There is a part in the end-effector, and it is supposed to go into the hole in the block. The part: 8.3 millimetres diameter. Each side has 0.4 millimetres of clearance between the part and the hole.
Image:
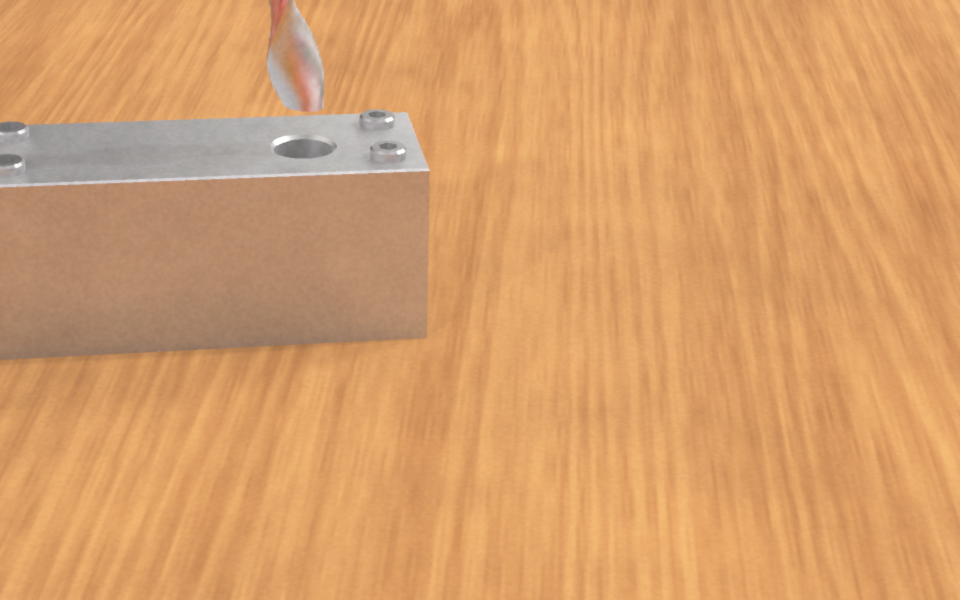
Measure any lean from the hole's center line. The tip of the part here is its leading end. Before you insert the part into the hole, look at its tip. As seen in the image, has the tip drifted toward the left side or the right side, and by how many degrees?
The right side, 10 degrees
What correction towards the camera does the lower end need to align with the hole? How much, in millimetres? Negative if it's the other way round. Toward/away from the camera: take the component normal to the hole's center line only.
0
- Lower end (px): [302, 105]
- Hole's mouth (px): [303, 146]
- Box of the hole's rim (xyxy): [273, 135, 333, 157]
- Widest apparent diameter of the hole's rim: 60 px
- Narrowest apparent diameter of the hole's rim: 21 px
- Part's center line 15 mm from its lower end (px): [283, 11]
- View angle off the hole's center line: 69°
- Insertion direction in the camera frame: [-0.03, 0.90, 0.43]
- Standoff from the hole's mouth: 7 mm
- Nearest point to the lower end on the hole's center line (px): [302, 105]
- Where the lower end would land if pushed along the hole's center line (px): [303, 146]
